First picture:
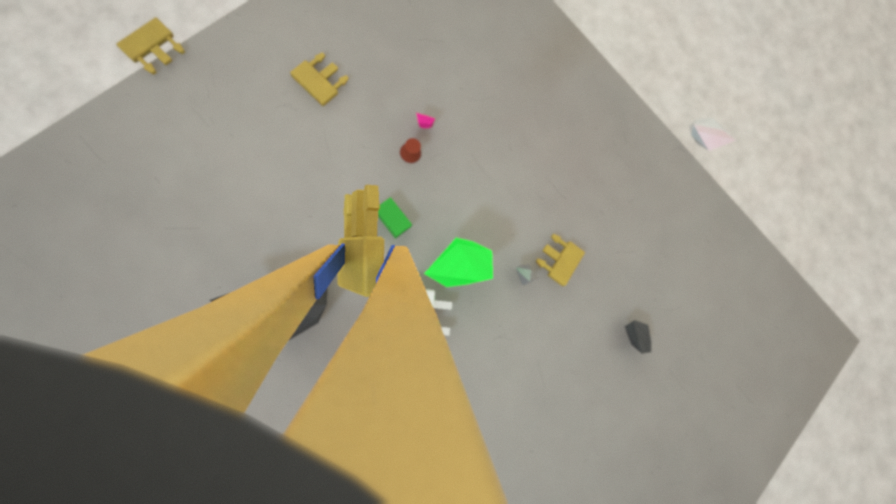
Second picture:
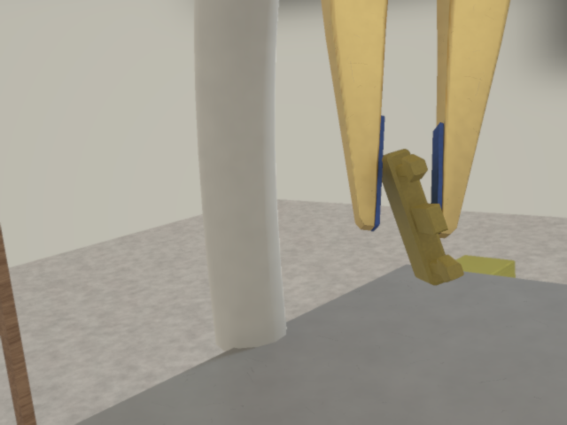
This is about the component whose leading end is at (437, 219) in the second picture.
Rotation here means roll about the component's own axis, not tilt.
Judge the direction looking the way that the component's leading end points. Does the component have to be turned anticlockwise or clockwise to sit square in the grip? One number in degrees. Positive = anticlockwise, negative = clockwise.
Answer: 26

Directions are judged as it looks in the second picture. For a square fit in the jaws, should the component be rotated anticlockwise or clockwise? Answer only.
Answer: Clockwise

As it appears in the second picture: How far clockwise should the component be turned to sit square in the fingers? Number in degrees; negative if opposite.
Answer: 26

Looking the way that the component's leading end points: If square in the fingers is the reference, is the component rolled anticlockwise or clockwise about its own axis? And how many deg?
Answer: Clockwise, 26°
